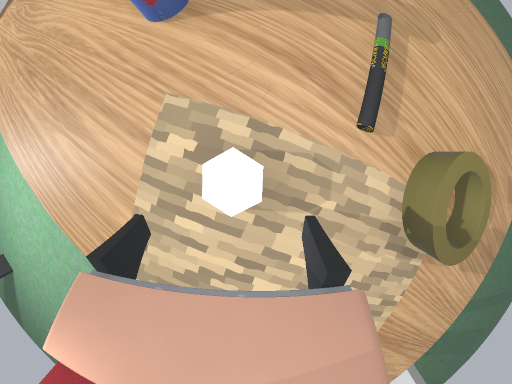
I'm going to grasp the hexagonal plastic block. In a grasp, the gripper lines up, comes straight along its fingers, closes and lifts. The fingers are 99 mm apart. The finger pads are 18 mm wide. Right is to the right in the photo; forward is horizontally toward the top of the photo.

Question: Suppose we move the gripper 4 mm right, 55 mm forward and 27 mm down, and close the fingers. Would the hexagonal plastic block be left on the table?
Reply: Yes.
